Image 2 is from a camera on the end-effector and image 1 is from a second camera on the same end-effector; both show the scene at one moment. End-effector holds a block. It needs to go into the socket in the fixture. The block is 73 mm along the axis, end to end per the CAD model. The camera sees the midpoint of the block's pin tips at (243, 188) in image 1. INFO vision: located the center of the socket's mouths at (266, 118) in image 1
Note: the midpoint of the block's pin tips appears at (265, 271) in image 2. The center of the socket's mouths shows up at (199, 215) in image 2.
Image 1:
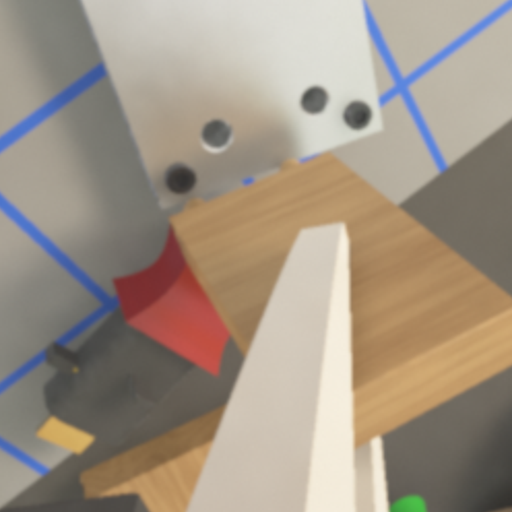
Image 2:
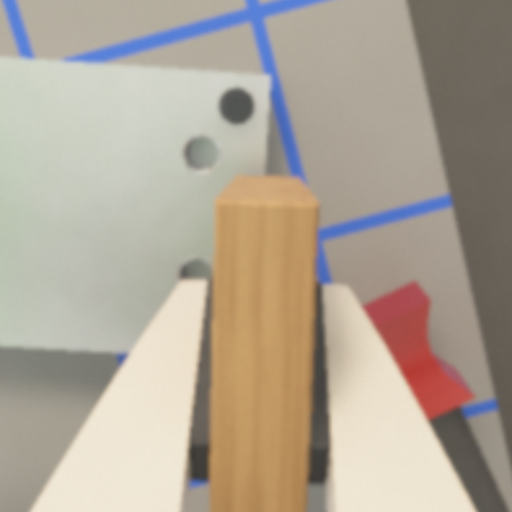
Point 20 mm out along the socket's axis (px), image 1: (301, 151)
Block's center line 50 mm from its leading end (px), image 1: (347, 305)
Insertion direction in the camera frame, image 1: [-0.42, -0.49, 0.76]
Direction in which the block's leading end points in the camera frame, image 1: [-0.45, -0.48, 0.75]
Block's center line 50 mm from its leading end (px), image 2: (263, 327)
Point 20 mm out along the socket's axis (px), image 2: (188, 230)
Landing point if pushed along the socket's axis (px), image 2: (265, 270)
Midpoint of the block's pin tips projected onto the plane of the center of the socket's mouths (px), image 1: (241, 186)
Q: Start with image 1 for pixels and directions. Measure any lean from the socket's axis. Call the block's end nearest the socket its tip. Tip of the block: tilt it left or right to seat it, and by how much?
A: Right by 2°
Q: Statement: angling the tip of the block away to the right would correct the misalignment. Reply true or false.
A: true
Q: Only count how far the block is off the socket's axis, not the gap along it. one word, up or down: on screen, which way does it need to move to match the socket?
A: up
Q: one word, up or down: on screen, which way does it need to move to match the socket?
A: up
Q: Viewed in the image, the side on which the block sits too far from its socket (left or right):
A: Left
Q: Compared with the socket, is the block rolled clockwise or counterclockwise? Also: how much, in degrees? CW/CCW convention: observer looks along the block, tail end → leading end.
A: Counterclockwise, 2°
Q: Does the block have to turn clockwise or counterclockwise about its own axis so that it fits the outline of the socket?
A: Clockwise
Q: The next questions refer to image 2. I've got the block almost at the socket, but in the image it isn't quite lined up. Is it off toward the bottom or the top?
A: bottom
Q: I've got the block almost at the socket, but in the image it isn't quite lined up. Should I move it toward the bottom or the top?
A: top
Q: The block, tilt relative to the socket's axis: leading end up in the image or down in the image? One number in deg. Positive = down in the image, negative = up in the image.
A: 2
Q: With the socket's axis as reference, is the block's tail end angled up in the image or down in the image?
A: Up
